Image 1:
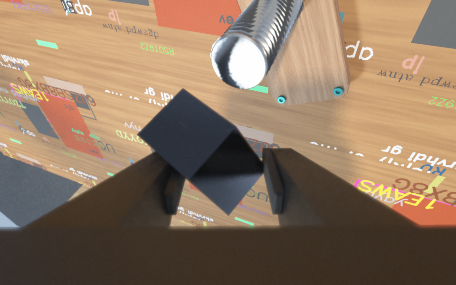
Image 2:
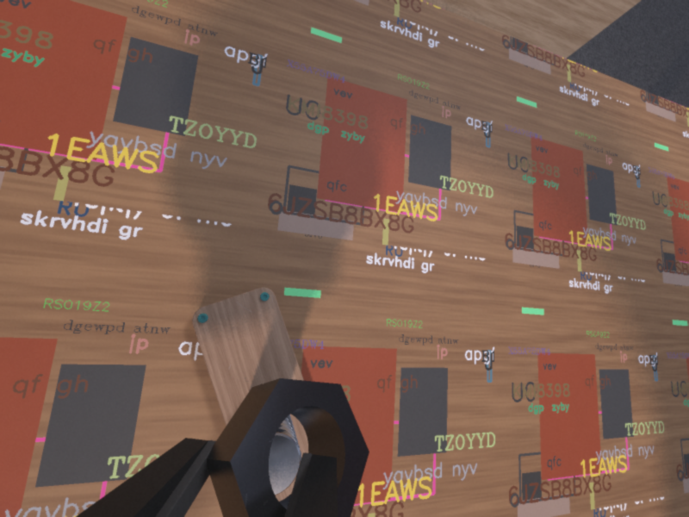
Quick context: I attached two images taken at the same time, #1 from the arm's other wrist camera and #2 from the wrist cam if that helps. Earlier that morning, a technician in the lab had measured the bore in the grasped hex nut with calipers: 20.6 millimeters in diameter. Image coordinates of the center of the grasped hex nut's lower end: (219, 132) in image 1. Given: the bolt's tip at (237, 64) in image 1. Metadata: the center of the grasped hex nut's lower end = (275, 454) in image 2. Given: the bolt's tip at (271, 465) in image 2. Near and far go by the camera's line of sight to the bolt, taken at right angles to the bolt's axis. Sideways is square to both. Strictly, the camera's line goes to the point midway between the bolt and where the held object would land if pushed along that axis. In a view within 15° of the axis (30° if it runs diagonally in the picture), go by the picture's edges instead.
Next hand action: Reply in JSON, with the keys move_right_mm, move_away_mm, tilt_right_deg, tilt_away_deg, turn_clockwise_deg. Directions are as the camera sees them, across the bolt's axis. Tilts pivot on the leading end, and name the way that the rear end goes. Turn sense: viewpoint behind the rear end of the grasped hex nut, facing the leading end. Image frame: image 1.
{"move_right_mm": -6.7, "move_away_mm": -10.4, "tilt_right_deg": 9, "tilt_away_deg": -29, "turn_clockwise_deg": 0}

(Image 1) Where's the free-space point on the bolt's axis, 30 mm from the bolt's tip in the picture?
(195, 122)

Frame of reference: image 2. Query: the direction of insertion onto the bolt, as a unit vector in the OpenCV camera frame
[-0.29, 0.13, 0.95]

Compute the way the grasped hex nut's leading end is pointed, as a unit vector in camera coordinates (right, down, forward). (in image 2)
[-0.62, 0.42, 0.66]

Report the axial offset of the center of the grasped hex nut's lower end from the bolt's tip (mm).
19.2 mm

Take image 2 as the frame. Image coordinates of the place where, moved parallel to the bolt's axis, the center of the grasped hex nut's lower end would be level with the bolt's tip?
(272, 424)

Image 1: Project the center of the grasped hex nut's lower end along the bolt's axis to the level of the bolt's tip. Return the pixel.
(240, 96)
